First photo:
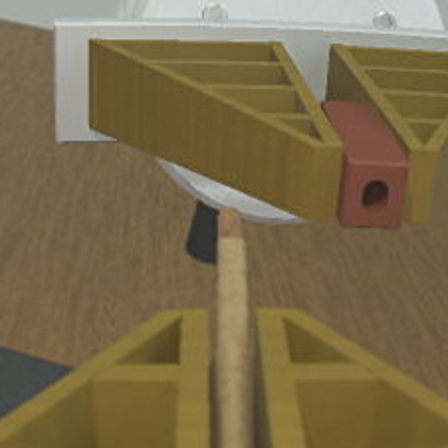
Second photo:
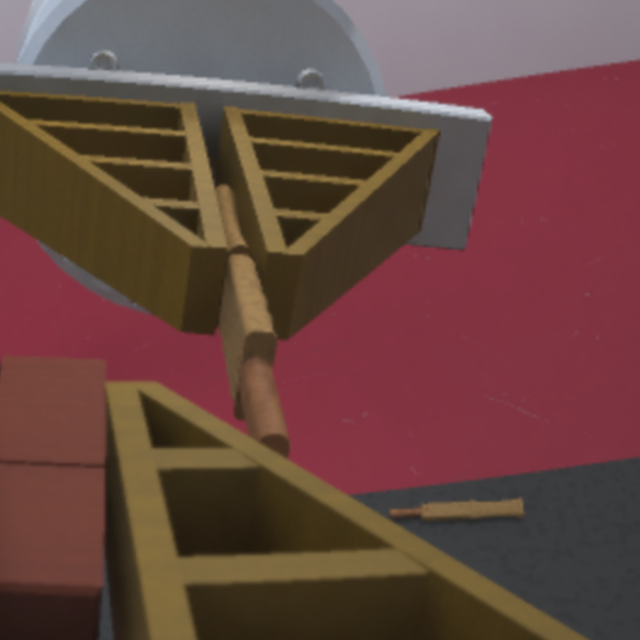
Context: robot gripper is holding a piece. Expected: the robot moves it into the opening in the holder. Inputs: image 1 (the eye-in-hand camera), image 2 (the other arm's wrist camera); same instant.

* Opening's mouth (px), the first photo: [375, 196]
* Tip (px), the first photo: [230, 220]
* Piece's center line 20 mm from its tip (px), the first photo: [231, 300]
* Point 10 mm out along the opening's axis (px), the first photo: [390, 227]
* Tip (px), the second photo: [272, 453]
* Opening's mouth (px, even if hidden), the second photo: [53, 405]
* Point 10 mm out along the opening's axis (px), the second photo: [58, 349]
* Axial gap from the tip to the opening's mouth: 0.2 mm
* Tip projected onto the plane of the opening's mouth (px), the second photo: [272, 455]
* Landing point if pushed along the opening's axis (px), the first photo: [230, 219]
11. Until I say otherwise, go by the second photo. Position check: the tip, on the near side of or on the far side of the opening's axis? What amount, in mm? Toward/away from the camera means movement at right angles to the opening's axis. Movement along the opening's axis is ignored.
7.0 mm to the far side
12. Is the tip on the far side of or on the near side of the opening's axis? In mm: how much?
7.0 mm to the far side
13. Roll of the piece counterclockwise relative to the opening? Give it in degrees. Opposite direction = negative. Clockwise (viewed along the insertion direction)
2
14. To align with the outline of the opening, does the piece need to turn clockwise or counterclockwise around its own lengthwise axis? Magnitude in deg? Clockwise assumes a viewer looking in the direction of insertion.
2 degrees clockwise
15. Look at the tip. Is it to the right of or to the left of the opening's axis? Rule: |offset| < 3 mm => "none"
Right
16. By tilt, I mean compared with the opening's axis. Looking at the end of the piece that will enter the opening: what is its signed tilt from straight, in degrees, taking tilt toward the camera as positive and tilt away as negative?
2°
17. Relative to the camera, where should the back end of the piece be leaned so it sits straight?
Toward the camera
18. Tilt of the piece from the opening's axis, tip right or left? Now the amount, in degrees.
1 degree left
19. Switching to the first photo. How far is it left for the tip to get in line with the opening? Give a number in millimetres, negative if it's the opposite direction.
-19.6
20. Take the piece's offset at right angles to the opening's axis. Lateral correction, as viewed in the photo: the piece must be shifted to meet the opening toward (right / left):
Right
